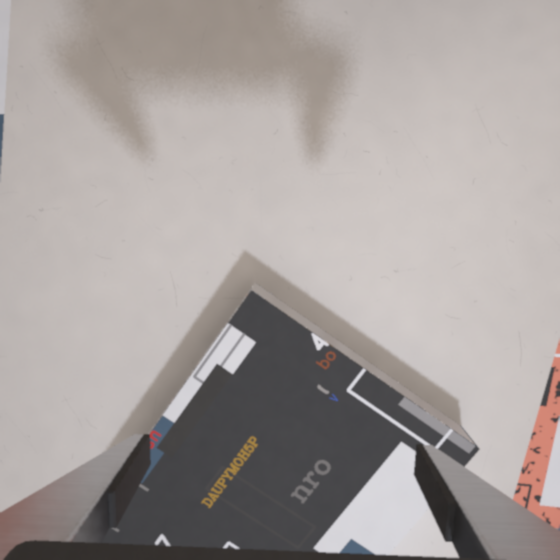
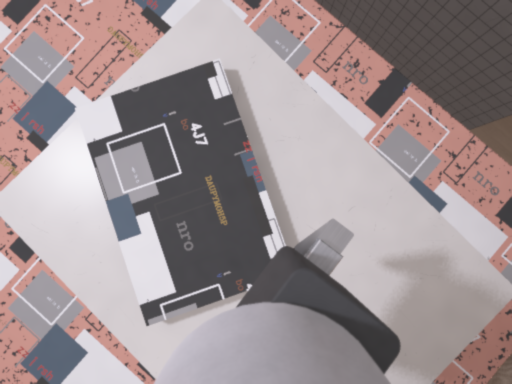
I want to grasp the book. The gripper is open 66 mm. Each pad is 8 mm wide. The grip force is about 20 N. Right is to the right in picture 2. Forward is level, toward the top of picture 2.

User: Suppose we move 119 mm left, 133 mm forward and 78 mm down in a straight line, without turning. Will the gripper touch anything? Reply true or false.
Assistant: false
